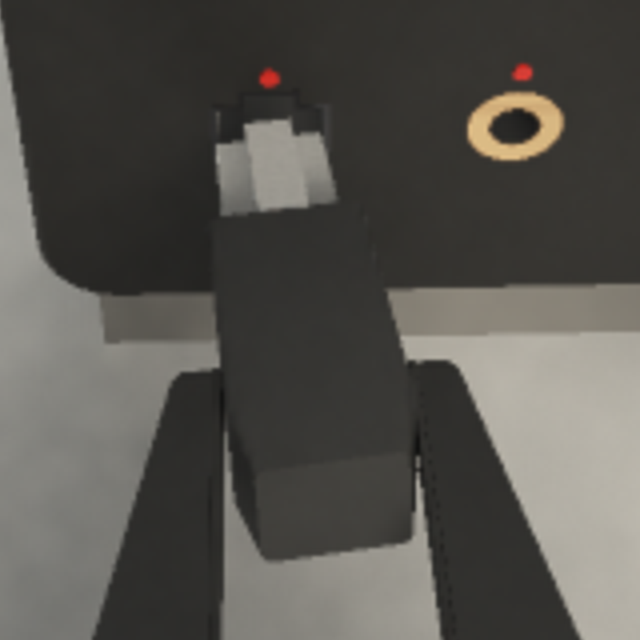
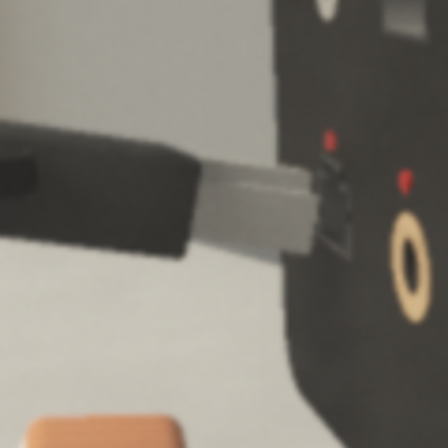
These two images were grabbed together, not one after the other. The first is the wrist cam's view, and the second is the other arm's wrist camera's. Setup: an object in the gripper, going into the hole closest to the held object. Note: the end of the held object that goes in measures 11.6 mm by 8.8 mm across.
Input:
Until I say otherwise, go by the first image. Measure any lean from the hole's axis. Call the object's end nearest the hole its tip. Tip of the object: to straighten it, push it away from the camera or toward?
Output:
Toward
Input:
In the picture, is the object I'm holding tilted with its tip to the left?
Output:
Yes
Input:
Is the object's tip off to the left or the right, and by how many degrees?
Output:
The left, 5.4°
